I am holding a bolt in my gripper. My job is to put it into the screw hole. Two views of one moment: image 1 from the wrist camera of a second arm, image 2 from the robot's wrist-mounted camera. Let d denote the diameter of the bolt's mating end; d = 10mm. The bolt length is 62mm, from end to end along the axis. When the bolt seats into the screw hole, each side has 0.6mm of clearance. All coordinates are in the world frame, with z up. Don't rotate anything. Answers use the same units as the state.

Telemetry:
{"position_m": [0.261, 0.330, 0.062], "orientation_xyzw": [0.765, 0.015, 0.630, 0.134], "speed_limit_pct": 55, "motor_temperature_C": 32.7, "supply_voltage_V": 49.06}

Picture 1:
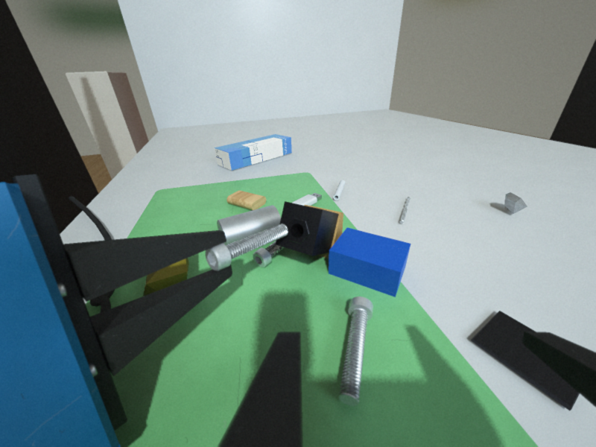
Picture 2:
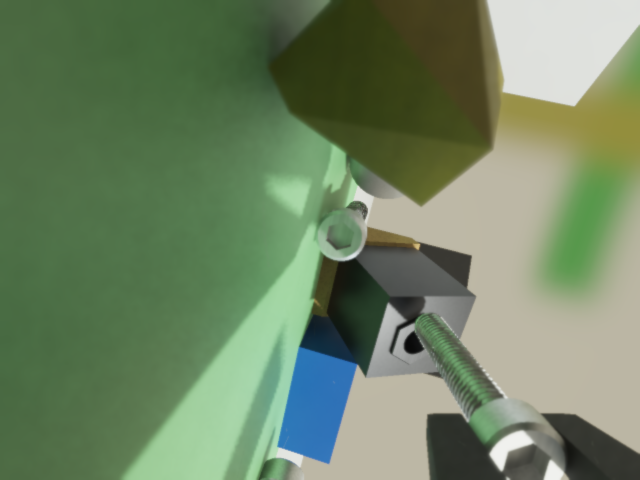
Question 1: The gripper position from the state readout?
[0.261, 0.330, 0.062]
